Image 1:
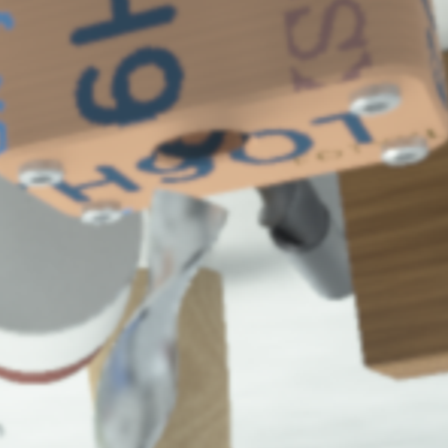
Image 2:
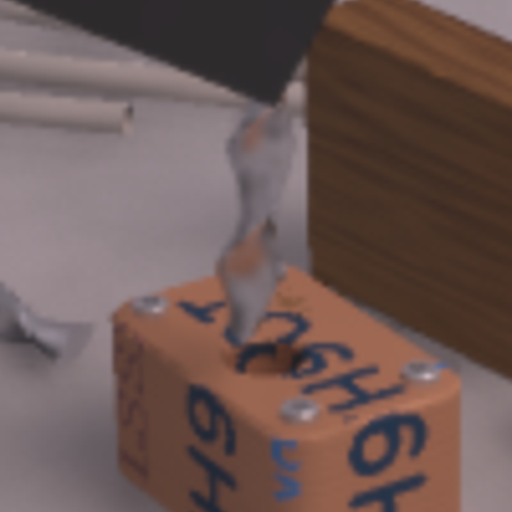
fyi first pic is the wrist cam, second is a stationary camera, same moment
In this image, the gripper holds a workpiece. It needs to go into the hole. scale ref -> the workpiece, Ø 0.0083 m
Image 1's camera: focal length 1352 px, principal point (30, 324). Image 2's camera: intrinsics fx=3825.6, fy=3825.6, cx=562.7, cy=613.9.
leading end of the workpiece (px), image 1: (191, 200)
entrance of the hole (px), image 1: (203, 148)
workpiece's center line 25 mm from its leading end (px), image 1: (126, 424)
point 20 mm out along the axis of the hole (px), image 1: (223, 325)
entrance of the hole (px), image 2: (264, 355)
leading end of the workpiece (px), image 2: (241, 318)
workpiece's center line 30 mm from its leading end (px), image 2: (259, 152)
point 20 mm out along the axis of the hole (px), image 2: (261, 216)
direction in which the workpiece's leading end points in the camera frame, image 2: [-0.14, 0.62, 0.77]
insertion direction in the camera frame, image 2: [-0.01, 0.86, 0.51]
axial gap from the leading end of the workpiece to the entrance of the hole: 6.8 mm
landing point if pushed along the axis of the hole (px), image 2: (242, 365)
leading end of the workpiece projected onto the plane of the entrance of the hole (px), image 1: (184, 140)

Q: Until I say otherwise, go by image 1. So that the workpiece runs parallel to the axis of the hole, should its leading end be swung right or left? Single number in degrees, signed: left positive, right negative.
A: 21

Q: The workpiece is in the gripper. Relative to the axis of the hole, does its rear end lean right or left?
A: left

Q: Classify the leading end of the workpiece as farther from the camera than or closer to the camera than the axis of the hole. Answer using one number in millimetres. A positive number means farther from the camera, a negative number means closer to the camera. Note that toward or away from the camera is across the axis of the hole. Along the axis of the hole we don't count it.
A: -3.6

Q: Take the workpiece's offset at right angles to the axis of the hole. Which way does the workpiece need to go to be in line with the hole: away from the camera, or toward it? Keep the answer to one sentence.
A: It needs to go away from the camera.
